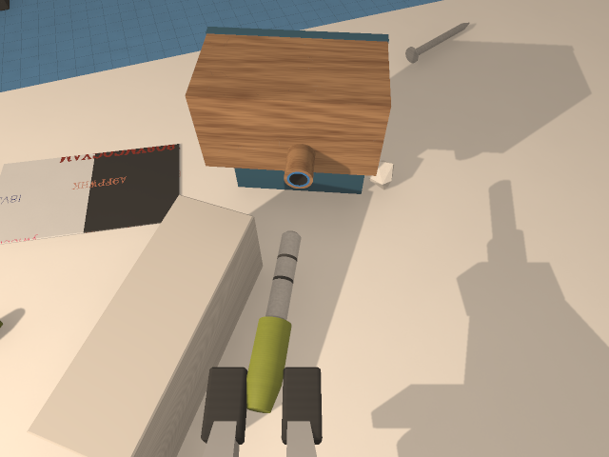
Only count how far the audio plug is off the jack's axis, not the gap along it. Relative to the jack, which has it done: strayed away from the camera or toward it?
toward
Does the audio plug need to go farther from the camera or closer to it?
Farther from the camera, by 6 mm.
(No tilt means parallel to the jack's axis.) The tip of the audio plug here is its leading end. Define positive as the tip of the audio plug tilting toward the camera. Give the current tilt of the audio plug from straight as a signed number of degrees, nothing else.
1.5
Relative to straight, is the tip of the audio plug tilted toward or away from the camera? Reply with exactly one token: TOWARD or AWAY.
TOWARD
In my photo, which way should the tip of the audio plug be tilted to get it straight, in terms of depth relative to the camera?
Away from the camera
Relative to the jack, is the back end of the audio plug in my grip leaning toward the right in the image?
No
